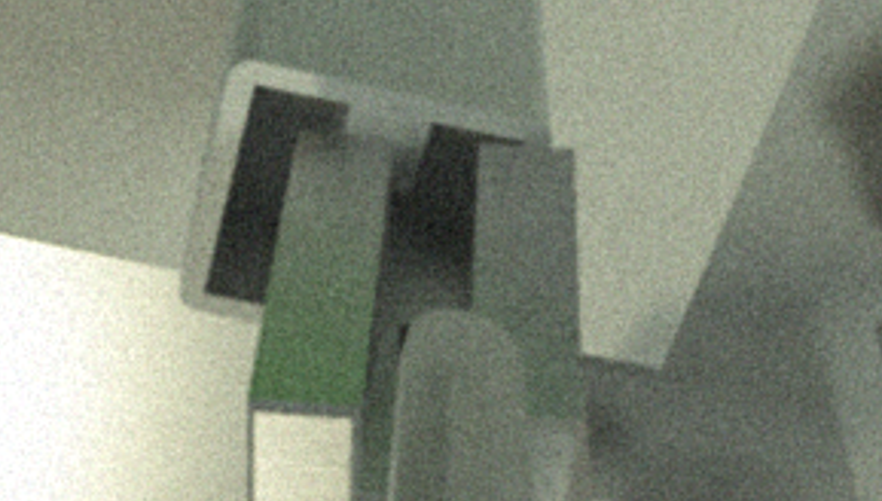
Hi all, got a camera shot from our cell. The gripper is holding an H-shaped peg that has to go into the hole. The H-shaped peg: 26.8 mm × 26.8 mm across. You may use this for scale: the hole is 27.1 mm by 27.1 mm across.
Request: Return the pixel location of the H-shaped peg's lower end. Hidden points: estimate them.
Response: [430, 247]
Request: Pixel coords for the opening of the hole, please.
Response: [359, 219]
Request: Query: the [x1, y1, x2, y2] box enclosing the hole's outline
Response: [204, 90, 524, 338]
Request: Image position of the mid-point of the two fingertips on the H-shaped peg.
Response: [411, 462]
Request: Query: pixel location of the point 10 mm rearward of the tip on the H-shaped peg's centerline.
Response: [425, 308]
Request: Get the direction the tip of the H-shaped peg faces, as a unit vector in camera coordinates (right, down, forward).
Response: [0.05, -0.51, 0.86]
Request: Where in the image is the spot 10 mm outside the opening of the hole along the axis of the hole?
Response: [355, 283]
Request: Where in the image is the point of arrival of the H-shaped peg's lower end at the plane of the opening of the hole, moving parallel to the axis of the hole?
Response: [430, 239]
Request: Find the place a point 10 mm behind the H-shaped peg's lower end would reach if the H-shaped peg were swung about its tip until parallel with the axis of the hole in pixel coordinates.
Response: [429, 312]
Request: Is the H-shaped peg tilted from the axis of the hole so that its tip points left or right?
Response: Right
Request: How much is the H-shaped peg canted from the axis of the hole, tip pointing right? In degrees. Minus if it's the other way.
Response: 2
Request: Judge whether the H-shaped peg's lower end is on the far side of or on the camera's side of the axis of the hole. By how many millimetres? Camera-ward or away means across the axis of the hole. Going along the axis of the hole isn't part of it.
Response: Far side, 2.2 mm
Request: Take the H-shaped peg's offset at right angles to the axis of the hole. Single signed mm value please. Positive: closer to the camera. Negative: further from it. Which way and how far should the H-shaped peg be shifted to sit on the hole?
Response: 2.2
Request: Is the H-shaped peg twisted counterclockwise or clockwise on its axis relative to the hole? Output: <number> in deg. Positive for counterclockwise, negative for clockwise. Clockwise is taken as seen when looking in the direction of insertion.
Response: 12
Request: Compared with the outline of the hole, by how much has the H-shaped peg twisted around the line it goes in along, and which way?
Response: Anticlockwise, 12°.
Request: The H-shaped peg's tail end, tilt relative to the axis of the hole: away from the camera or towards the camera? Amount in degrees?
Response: Towards, 3°
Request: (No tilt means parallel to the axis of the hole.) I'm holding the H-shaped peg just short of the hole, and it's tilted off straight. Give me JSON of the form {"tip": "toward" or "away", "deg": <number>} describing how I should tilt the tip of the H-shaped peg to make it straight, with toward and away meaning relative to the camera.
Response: {"tip": "toward", "deg": 3}
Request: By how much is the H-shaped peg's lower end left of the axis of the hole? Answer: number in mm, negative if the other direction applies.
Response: -7.2
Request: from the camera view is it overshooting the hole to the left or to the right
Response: to the right
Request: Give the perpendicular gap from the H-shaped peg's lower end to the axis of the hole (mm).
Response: 7.6 mm
